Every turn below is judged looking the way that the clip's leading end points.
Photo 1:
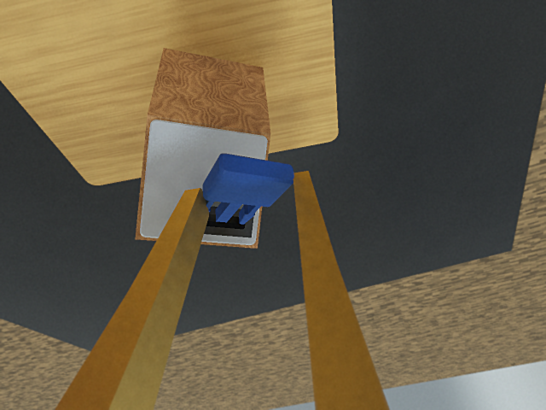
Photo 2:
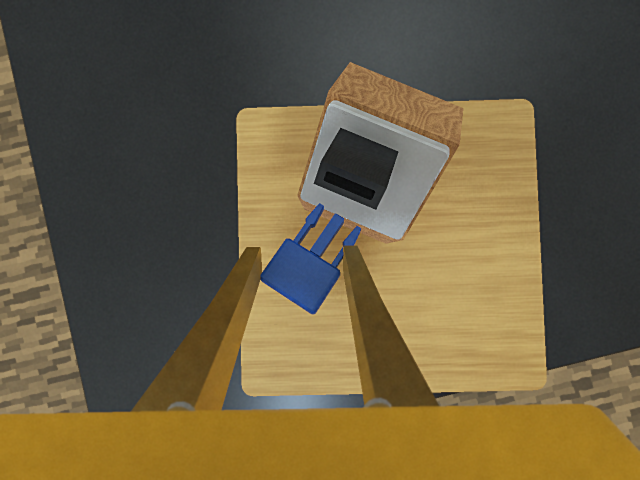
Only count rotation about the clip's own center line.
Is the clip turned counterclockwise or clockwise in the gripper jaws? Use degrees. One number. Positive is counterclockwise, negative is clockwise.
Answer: 0
